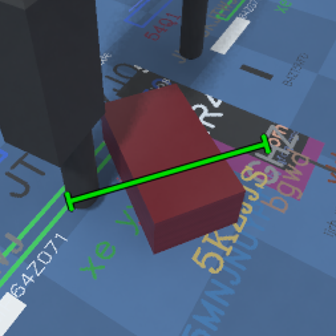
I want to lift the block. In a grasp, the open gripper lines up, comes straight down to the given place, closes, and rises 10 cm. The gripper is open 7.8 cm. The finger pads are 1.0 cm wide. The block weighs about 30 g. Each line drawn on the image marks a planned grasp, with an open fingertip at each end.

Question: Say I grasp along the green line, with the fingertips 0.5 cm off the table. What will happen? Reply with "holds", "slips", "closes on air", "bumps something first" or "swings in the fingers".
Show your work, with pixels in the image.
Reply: Open fingertips: (69, 201) and (265, 143)
Way in: clear.
The fingers overlap it by 1.5 cm from their tips.
Width at the pads: 3.1 cm
Once gripped, the pads press on it head-on.
Weight: about 30 g
Center of mass: (165, 161), 0.2 cm horizontally from the middle of where it's gripped
The pads can hold that.
Answer: holds
